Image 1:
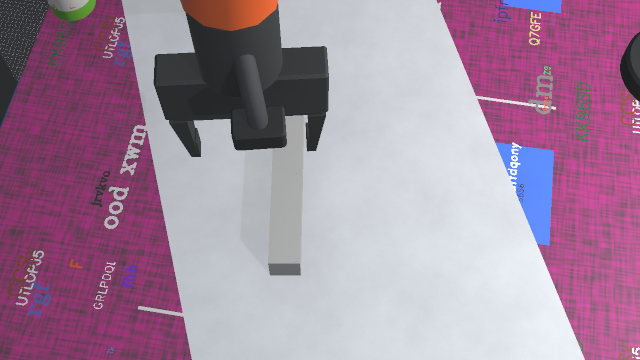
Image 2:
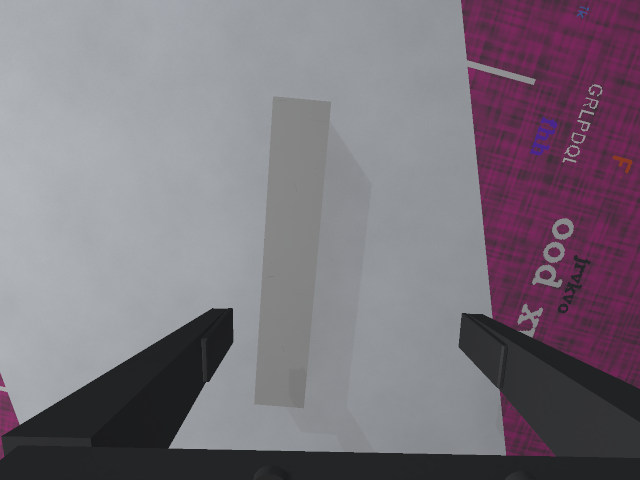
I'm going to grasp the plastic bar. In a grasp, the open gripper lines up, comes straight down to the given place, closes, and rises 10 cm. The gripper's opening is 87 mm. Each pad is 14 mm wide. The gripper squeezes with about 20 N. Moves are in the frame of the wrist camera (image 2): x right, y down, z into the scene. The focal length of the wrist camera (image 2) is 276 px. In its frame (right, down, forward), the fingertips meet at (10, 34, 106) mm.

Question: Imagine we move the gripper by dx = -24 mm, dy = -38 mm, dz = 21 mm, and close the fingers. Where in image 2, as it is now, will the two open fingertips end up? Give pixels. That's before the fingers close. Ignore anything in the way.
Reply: (196, 228) and (384, 232)

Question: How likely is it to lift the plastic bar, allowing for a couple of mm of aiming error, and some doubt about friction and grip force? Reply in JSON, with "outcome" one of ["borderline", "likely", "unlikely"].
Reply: {"outcome": "unlikely"}
